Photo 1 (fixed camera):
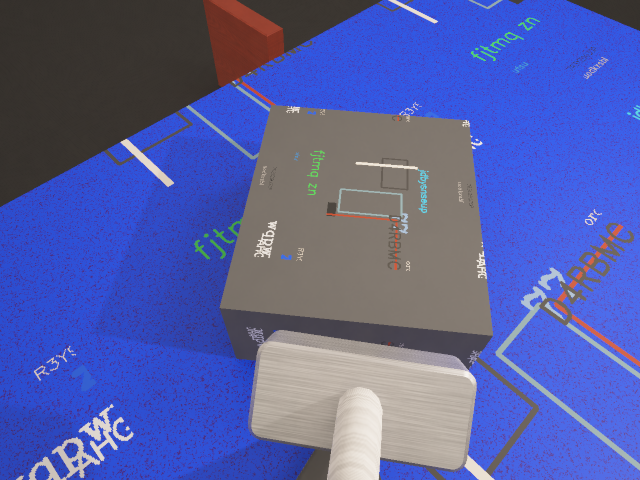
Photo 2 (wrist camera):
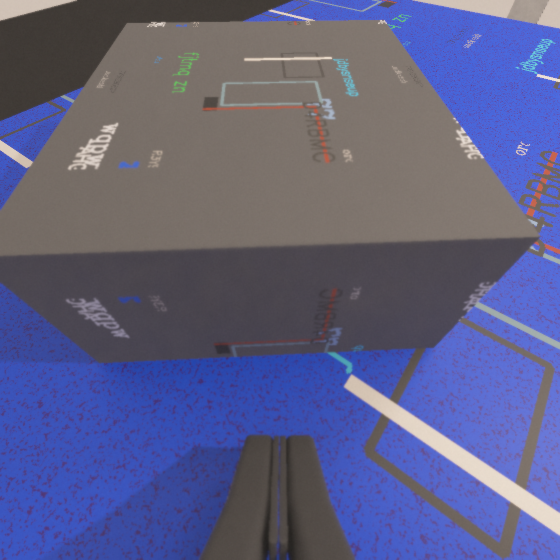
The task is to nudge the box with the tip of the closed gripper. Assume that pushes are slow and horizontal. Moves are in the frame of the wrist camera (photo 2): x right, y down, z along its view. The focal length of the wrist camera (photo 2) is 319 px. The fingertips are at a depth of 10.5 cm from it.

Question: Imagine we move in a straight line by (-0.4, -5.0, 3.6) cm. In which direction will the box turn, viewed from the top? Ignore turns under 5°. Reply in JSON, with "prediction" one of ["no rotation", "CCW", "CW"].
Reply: {"prediction": "no rotation"}

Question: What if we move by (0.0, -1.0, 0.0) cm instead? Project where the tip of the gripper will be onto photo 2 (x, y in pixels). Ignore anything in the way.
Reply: (279, 428)
